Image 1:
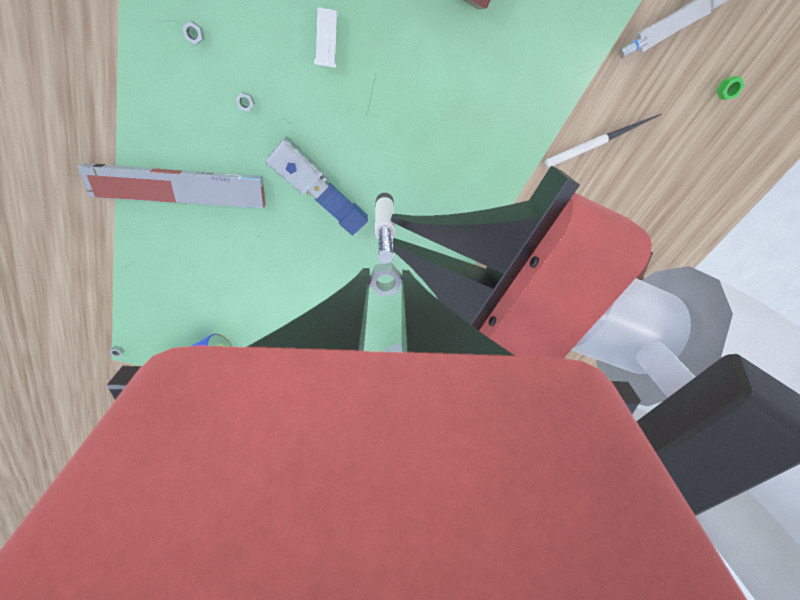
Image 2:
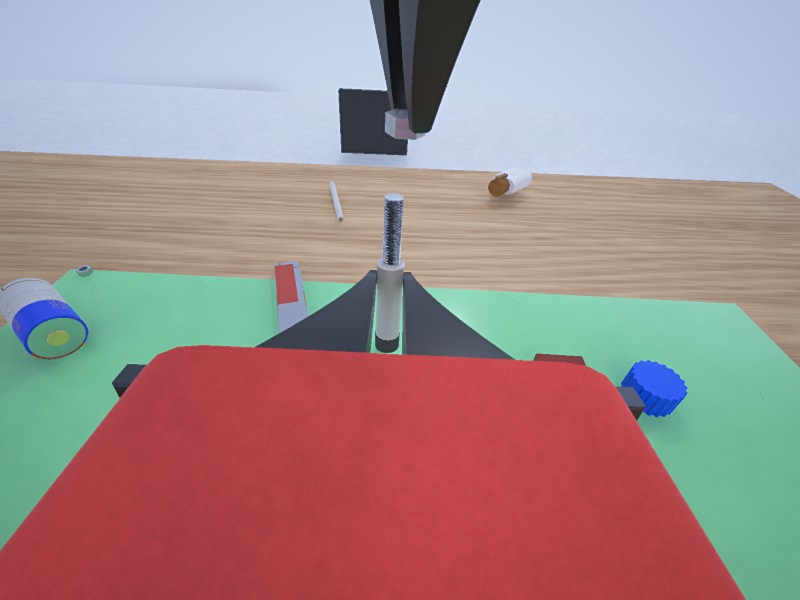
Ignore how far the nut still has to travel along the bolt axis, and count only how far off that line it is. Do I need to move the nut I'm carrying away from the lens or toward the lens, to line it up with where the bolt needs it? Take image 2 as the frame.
I need to move it toward the lens.

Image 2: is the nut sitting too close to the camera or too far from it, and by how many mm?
too far from the camera, 1.4 mm

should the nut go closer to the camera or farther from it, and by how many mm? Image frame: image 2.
closer to the camera, 1.4 mm

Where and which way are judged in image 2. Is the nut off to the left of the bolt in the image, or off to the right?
It's off to the right.

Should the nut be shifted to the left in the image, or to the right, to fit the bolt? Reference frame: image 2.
It should be shifted to the left.
